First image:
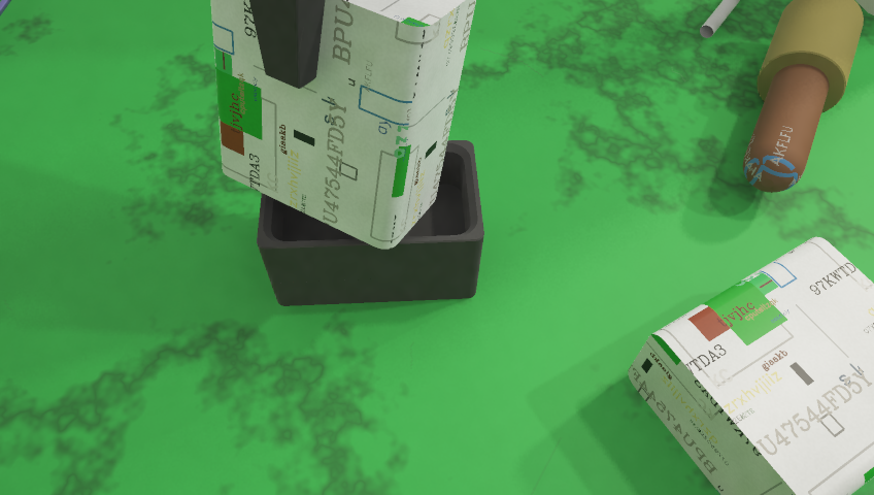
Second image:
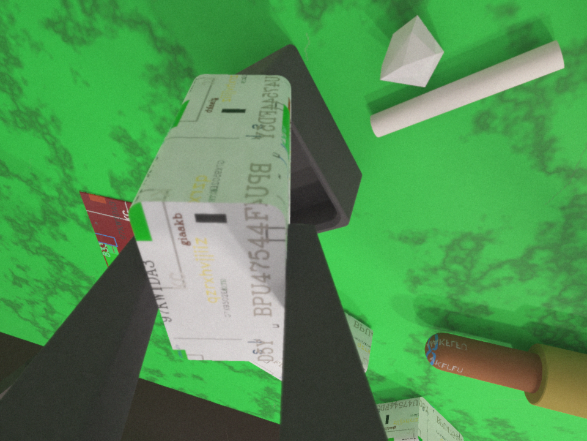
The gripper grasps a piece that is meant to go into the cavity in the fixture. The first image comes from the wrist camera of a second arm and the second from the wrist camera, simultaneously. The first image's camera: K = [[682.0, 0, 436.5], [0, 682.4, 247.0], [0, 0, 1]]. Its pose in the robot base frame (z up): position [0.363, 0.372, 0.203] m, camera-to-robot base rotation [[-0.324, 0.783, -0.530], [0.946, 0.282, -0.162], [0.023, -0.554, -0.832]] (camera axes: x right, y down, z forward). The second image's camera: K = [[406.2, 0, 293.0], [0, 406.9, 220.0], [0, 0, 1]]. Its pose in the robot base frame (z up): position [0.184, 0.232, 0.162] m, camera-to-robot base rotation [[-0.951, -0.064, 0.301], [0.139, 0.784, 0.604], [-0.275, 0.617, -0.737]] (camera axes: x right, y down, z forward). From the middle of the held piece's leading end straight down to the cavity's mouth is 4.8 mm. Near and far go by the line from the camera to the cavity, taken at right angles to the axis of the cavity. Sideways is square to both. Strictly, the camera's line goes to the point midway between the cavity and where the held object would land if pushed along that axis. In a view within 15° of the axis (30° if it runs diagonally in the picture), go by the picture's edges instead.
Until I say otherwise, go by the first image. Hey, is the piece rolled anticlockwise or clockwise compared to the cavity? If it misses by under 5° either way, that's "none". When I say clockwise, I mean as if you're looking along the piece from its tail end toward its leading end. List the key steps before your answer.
Across its leading end, its midline runs from [250, 145] to [416, 222]
Matched to the cavity, that would run from [229, 175] to [427, 190]
So it's rolled about 31° clockwise
Final answer: Clockwise
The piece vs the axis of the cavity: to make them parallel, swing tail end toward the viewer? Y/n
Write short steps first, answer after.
If it were straight, the piece would be seen about 40° from end-on
It's seen about 51° from end-on
Its tail end leans 51 - 40 = 11° away from the viewer, so its leading end points toward the viewer
Final answer: Yes
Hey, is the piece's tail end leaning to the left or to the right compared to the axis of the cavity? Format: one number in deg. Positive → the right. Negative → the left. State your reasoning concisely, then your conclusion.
Leading end at [330, 182]
50 mm back along its center line: [340, 29]
If it were straight, that would be at [308, 53]
The difference has a component of 34.7 px to the right
At about 4.03 px/mm, that's 34.7 / 4.03 = 8.6 mm
Its tail end leans asin(8.6 / 50) = 10° that way, so its leading end points to the left
Final answer: 10
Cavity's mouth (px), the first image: [370, 190]
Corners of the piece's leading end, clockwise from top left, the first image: [215, 170], [281, 123], [440, 194], [389, 253]
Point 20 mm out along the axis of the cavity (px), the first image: [366, 147]
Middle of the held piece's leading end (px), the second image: [246, 154]
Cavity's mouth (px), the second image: [268, 173]
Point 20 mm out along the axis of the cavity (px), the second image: [250, 202]
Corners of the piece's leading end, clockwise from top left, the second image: [190, 73], [291, 75], [290, 216], [212, 215]
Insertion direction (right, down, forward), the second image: [0.27, -0.62, 0.74]
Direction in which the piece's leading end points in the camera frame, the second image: [0.01, -0.66, 0.75]
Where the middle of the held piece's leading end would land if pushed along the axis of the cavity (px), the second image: [251, 148]
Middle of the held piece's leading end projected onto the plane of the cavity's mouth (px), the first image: [332, 192]
